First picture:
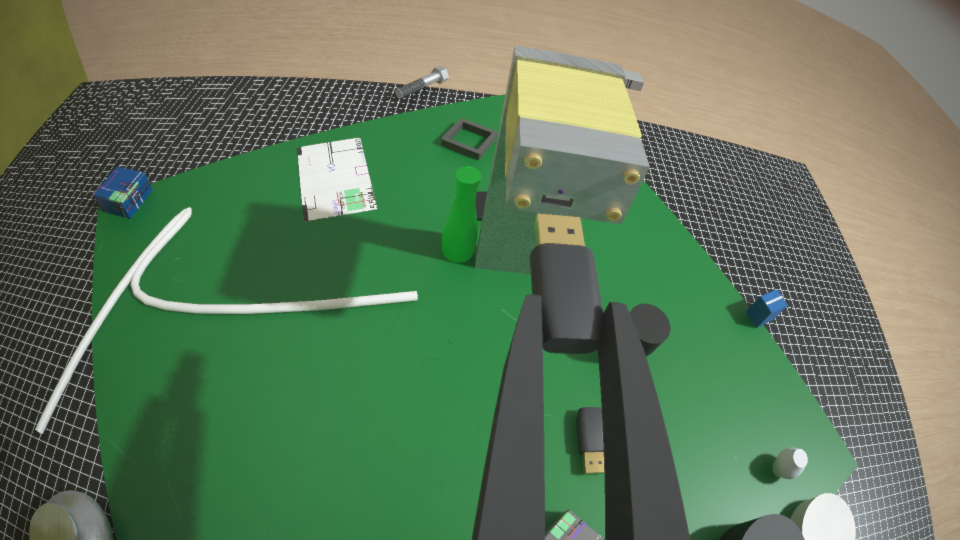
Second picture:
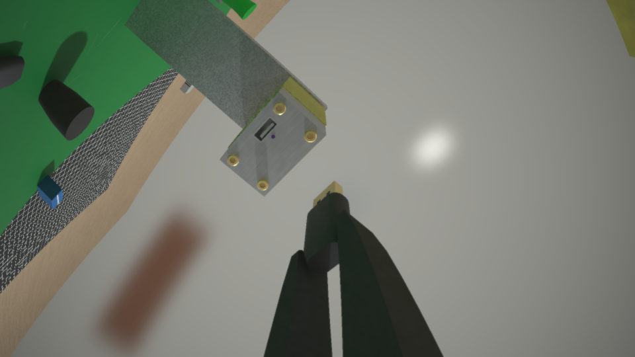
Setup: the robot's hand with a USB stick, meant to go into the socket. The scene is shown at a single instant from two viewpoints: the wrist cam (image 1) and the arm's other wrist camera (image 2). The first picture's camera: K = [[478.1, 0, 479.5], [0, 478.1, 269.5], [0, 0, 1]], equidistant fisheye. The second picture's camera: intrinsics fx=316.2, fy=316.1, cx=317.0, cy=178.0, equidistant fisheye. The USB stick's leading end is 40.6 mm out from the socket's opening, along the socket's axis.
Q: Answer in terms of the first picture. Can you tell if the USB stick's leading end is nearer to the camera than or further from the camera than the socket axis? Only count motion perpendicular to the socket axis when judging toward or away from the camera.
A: Nearer
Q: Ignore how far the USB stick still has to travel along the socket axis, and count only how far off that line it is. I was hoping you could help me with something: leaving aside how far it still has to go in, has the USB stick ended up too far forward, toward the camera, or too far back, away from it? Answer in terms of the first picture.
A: forward
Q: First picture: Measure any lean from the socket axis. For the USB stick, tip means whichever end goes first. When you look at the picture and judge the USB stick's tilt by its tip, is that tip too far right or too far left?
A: The tip is too far left.
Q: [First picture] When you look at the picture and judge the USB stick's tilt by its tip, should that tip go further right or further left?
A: The tip should go further right.
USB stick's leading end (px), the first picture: (557, 220)
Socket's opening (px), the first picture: (557, 201)
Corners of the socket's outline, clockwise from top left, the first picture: (542, 194), (574, 198), (571, 207), (540, 203)
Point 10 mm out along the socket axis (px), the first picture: (558, 220)
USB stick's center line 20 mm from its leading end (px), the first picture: (564, 280)
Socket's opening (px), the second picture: (265, 129)
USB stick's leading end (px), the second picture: (327, 193)
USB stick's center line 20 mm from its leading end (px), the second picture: (327, 222)
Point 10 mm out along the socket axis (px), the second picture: (262, 135)
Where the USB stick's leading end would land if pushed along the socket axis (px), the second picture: (325, 156)
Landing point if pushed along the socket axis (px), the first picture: (549, 131)
